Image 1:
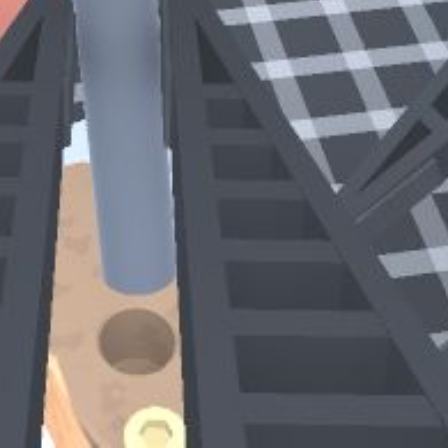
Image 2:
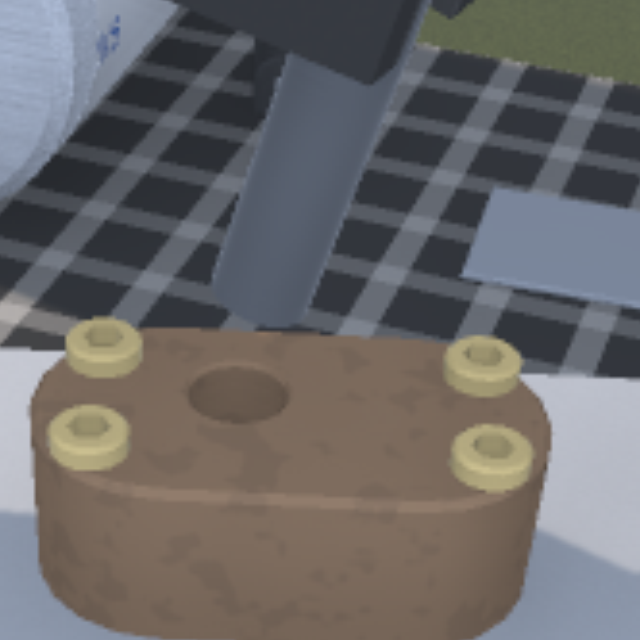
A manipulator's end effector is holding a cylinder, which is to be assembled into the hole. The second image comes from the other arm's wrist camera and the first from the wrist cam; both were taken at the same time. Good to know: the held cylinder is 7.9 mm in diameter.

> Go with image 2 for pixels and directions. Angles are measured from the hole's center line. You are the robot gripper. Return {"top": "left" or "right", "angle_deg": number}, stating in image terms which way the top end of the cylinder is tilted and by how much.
{"top": "right", "angle_deg": 15}
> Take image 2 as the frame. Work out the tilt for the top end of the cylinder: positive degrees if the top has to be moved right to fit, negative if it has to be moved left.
-15°
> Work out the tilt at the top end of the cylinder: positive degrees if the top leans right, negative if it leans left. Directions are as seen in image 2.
+15°
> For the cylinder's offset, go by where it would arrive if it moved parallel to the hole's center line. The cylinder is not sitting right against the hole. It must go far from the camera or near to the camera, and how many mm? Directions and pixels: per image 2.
Far from the camera, by 0.9 mm.
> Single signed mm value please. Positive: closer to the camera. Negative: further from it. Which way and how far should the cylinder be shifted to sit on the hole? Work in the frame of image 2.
-0.9
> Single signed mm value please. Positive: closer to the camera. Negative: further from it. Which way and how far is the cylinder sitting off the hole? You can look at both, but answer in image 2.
0.9
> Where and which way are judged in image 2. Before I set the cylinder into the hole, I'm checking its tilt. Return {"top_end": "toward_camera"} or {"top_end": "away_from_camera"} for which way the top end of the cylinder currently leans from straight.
{"top_end": "toward_camera"}
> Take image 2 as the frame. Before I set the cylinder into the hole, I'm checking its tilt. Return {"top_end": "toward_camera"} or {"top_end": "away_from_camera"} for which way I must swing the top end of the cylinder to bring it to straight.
{"top_end": "away_from_camera"}
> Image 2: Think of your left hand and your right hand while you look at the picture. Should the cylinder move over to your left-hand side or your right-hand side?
It should move over to the left-hand side.
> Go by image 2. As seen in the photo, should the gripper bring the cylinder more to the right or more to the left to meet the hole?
It should bring it more to the left.
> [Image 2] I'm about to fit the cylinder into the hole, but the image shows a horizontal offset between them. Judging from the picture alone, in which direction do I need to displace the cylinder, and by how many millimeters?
Left, 1.4 mm.
